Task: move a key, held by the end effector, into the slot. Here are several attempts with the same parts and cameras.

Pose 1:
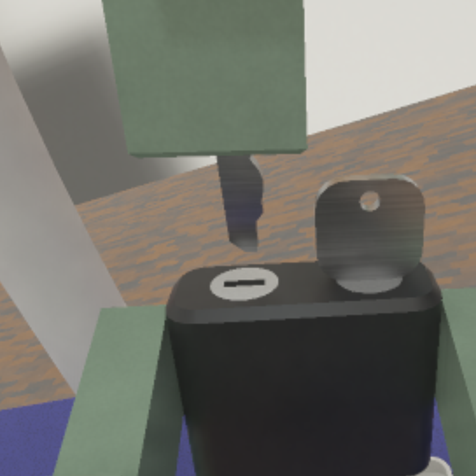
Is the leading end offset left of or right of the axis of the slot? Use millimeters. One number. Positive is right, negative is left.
2.1

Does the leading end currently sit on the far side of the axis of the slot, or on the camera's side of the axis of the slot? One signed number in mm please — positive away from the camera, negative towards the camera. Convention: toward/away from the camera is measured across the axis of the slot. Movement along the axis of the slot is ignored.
0.3

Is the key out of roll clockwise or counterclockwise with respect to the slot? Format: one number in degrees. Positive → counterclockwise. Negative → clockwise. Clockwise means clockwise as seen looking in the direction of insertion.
0

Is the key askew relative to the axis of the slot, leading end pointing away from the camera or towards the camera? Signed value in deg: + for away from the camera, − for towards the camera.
18

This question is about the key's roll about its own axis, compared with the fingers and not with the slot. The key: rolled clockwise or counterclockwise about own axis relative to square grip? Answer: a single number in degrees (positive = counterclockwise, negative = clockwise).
0
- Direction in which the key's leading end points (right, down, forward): [-0.01, 0.70, 0.72]

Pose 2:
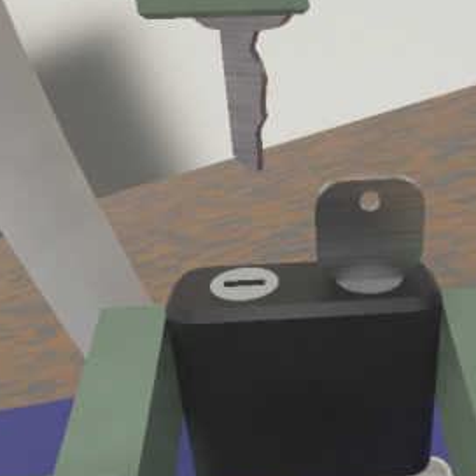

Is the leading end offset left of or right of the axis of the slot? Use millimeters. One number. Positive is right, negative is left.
4.2

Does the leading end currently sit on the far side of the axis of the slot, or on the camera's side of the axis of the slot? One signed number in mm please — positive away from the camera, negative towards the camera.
2.7

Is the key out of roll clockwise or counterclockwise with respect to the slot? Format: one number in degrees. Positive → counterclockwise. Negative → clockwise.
-29

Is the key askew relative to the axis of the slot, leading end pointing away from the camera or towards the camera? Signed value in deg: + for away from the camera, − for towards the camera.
1
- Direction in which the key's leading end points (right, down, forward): [0.02, 0.88, 0.48]

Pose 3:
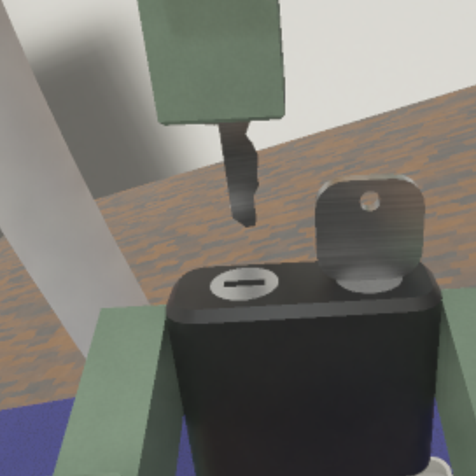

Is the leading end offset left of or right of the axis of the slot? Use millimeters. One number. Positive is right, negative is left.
2.5

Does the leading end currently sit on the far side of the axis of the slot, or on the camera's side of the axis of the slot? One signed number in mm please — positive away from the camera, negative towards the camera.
23.9

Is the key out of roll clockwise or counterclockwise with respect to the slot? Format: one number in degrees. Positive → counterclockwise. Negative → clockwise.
10

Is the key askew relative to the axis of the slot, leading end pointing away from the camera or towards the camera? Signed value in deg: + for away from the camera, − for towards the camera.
2

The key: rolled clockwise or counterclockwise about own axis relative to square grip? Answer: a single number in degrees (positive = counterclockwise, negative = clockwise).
10
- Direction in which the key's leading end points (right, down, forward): [0.06, 0.87, 0.49]

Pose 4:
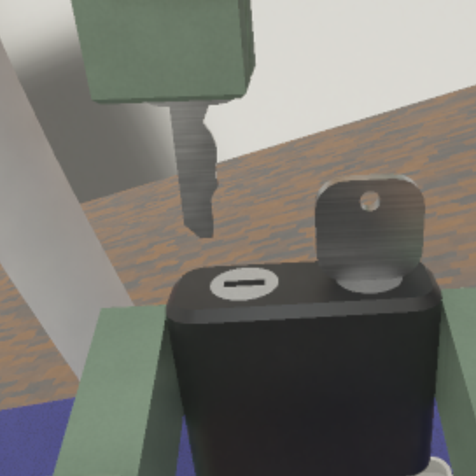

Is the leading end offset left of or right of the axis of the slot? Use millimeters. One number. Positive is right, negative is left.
-6.3

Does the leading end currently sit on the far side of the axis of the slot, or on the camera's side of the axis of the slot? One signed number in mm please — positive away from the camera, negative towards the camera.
1.5

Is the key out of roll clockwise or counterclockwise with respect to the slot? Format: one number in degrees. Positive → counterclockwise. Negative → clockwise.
5

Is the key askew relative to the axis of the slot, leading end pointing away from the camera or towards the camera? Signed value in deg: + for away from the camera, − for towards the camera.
-7

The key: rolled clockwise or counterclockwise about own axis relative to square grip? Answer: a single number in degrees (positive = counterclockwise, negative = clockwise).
5
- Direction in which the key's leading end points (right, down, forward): [0.03, 0.94, 0.35]

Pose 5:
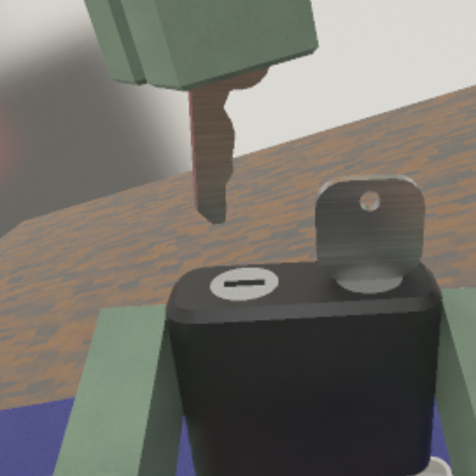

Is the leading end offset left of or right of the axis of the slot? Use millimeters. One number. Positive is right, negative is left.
-4.0

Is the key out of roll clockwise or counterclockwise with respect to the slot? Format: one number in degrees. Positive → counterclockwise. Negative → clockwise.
24

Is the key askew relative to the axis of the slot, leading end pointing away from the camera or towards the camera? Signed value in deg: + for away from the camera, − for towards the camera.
1

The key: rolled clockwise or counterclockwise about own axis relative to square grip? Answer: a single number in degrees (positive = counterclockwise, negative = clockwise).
-7
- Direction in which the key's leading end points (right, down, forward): [-0.06, 0.88, 0.47]

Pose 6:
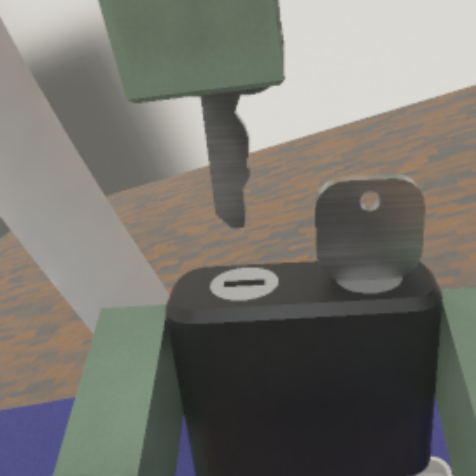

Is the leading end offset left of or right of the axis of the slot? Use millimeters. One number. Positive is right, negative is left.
0.0

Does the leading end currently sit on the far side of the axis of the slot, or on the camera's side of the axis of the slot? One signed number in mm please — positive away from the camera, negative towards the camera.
0.1

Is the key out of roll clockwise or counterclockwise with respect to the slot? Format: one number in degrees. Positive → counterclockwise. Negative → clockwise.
0

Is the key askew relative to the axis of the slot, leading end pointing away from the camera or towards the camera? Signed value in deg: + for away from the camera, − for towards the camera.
0

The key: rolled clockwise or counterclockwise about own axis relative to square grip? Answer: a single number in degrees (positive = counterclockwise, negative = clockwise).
0
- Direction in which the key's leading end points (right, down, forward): [0.03, 0.89, 0.46]

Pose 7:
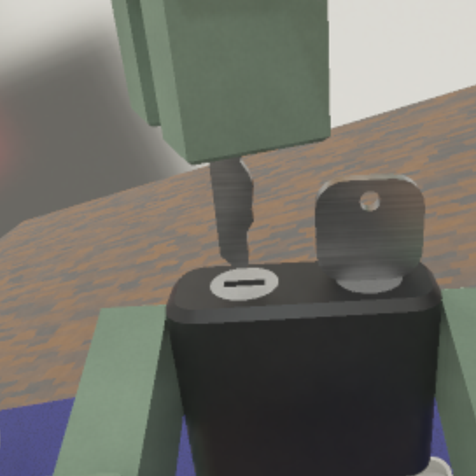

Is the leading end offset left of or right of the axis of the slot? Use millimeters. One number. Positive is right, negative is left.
-0.1

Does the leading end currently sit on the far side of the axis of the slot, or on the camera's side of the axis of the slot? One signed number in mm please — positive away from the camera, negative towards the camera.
0.0

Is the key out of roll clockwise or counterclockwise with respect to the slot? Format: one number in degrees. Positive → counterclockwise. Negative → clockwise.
0

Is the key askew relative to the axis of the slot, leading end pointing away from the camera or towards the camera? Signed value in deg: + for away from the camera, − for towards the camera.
0

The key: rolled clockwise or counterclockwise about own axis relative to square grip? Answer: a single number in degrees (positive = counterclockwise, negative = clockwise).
-25
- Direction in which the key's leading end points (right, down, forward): [0.02, 0.89, 0.46]

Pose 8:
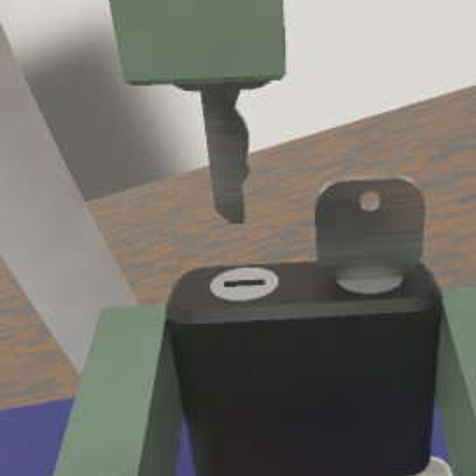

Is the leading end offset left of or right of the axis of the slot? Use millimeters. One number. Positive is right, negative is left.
0.0

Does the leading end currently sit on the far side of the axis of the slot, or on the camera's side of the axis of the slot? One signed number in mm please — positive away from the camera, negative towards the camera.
0.0

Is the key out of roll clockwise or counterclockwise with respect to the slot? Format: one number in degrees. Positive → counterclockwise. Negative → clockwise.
0

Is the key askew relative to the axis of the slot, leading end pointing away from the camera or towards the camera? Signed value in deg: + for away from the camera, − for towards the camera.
0

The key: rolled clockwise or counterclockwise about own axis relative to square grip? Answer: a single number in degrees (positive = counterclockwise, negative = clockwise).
0
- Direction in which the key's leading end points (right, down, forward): [0.02, 0.89, 0.46]
